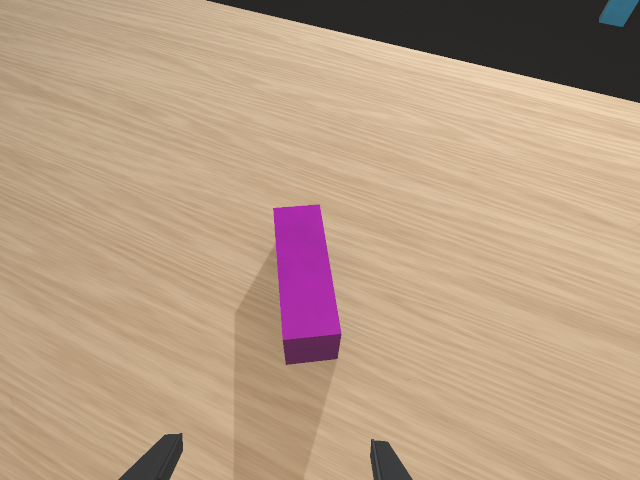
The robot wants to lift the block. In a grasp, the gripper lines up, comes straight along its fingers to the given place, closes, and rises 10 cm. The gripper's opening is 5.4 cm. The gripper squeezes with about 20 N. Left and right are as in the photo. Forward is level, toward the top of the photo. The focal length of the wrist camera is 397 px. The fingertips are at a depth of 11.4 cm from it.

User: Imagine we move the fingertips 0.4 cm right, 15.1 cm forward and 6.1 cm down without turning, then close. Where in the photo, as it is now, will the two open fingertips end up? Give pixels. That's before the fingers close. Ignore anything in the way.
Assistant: (262, 200) and (347, 203)

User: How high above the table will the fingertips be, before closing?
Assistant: 5.1 cm

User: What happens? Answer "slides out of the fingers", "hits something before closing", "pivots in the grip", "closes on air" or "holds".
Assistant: closes on air
